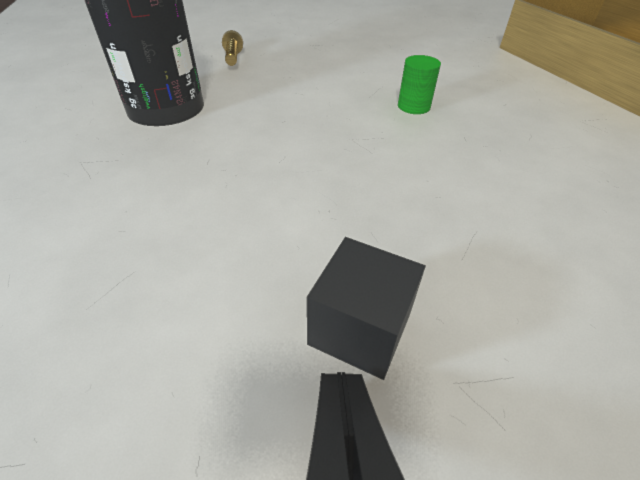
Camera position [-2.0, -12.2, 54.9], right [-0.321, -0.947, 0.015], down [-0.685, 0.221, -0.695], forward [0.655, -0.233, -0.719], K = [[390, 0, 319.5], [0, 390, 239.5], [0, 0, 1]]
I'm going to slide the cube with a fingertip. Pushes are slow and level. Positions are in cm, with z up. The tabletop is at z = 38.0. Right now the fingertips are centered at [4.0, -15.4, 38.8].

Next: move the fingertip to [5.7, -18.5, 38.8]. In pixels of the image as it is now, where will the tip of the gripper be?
[389, 336]

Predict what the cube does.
It slides, and turns counterclockwise by about 40° (seen from above).

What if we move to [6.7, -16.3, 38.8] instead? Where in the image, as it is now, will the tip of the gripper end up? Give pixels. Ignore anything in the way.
[337, 331]
